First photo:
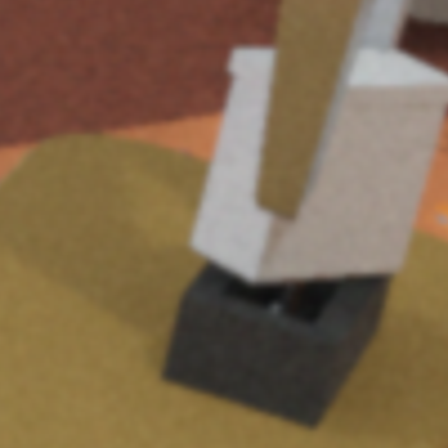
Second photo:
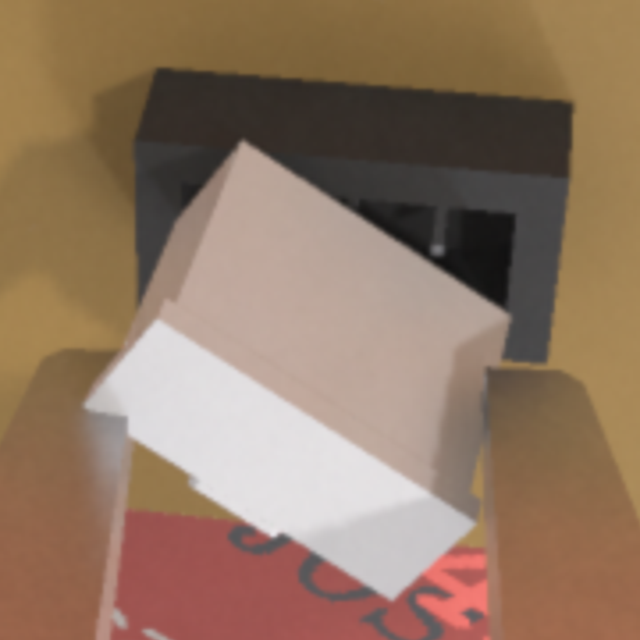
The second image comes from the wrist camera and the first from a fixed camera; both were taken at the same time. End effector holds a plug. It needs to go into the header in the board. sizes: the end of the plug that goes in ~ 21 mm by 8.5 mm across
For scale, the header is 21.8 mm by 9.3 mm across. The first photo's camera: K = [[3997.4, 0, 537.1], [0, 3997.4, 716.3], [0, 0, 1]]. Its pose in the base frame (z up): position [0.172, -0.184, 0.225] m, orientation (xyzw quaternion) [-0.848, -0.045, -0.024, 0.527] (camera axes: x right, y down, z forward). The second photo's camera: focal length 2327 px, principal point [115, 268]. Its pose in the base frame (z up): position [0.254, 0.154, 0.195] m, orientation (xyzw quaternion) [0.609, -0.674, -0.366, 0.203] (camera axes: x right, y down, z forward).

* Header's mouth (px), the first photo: [294, 272]
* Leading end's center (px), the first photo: [296, 261]
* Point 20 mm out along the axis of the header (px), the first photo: [345, 79]
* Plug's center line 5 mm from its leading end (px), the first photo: [309, 212]
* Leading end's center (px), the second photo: [342, 265]
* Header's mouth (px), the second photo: [344, 254]
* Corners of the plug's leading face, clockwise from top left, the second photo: [243, 138], [511, 313], [437, 387], [177, 219]
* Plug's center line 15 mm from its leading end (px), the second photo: [294, 414]
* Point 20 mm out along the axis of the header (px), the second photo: [309, 458]
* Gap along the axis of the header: 1 mm
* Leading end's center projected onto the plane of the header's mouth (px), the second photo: [344, 255]
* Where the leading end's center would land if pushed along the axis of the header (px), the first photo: [293, 272]
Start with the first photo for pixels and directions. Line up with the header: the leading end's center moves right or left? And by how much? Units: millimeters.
0 mm
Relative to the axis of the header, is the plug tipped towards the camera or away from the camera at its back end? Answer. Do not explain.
Away
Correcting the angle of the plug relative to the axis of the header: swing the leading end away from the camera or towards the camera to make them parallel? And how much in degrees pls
Away, 5.4°
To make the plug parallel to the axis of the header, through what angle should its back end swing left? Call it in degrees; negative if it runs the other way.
0.4
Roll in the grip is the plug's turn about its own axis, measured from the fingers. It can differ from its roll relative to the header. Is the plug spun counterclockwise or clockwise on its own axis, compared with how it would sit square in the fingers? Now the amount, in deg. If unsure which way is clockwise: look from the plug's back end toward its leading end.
Clockwise, 31.1°
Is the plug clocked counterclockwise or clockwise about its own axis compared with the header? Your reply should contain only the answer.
Clockwise
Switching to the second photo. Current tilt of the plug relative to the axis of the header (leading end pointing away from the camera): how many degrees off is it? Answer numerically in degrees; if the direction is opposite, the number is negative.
-0.9
